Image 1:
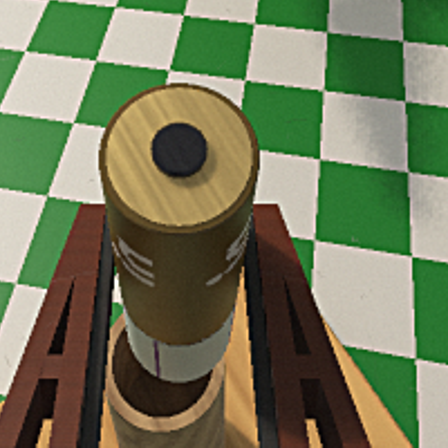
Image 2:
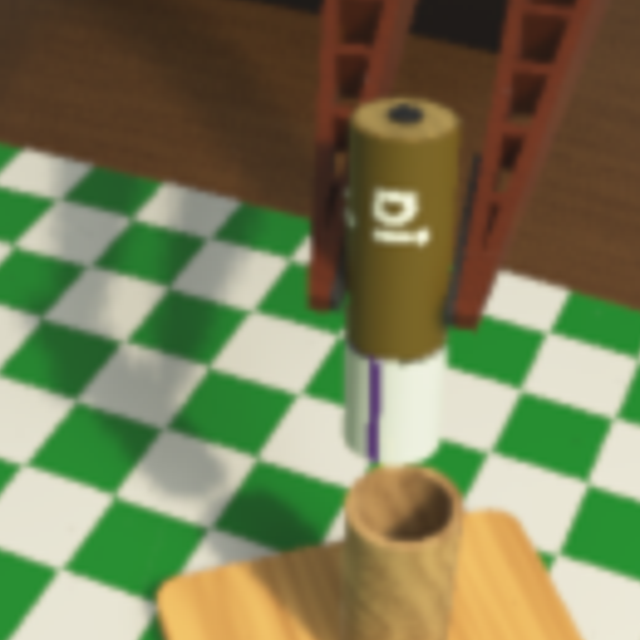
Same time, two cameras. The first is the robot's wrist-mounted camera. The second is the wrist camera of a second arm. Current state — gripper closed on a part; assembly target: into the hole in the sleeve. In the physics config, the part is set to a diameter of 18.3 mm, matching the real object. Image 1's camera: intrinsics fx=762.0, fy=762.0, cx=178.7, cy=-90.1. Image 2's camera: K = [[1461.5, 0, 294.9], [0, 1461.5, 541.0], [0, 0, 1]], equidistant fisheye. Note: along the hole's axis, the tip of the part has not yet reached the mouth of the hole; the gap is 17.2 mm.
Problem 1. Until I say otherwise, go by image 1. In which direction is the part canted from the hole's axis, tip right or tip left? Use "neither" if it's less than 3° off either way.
neither
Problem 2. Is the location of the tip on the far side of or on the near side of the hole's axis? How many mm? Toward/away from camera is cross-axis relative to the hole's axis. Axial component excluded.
1.1 mm to the near side
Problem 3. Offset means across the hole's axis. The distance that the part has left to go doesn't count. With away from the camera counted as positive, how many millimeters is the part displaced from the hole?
-1.1 mm
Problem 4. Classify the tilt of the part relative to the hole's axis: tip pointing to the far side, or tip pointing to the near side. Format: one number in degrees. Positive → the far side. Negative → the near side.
8
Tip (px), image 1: [179, 322]
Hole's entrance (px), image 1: [162, 359]
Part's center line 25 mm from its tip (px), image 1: [179, 273]
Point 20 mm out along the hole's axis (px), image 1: [156, 311]
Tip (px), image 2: [391, 437]
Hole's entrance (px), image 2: [405, 506]
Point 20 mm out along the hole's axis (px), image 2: [411, 432]
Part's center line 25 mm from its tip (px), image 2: [396, 324]
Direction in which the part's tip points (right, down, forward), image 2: [0.00, 0.77, 0.64]
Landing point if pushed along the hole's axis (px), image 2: [386, 500]
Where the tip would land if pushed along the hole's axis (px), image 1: [182, 362]
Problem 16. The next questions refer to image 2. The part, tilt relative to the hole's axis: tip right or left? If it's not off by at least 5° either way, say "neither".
neither
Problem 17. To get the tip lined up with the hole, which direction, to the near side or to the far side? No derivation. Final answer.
Near side
